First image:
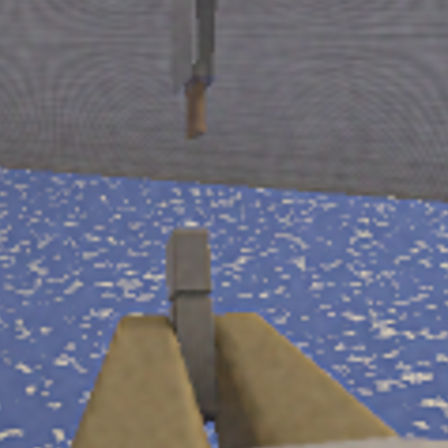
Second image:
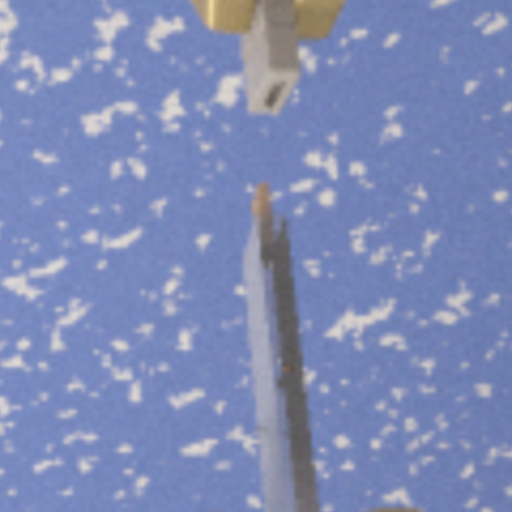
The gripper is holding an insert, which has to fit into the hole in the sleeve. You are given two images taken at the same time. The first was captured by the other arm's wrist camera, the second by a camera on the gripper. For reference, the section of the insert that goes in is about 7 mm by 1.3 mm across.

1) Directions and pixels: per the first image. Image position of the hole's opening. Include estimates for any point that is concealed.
(185, 235)
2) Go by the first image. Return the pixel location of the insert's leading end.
(197, 135)
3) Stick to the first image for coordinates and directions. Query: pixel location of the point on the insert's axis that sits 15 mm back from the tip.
(194, 32)
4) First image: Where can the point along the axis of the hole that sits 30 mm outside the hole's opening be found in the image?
(175, 24)
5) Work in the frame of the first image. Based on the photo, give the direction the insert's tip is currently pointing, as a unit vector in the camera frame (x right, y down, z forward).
[0.00, 0.97, -0.25]
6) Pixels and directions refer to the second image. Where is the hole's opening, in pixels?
(274, 94)
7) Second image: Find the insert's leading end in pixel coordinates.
(259, 194)
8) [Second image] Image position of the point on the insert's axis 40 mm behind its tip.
(287, 471)
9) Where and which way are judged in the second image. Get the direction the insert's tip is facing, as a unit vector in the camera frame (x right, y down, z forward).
[-0.03, -0.85, 0.53]
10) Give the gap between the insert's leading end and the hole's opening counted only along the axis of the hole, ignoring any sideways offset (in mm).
14.7 mm
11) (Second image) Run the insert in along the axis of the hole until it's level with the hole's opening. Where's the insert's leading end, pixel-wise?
(250, 104)
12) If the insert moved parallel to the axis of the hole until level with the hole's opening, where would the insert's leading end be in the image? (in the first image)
(203, 239)
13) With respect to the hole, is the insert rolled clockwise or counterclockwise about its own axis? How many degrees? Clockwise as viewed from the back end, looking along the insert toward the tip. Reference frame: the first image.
Can't tell exactly from this view: somewhere between 9 degrees clockwise and 21 degrees counterclockwise. I'd look again from closer, or from another side.
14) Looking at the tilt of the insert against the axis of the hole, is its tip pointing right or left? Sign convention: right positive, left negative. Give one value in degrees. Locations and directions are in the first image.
-1
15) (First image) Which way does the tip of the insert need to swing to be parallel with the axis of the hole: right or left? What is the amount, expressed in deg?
Right, 1 degree
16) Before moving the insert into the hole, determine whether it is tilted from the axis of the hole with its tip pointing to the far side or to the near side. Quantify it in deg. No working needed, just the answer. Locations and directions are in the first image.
Far side, 3 degrees
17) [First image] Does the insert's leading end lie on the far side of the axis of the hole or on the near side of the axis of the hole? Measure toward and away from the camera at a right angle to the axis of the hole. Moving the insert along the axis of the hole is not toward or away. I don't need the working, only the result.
Far side
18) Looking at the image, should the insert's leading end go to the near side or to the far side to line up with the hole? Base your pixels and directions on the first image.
Near side
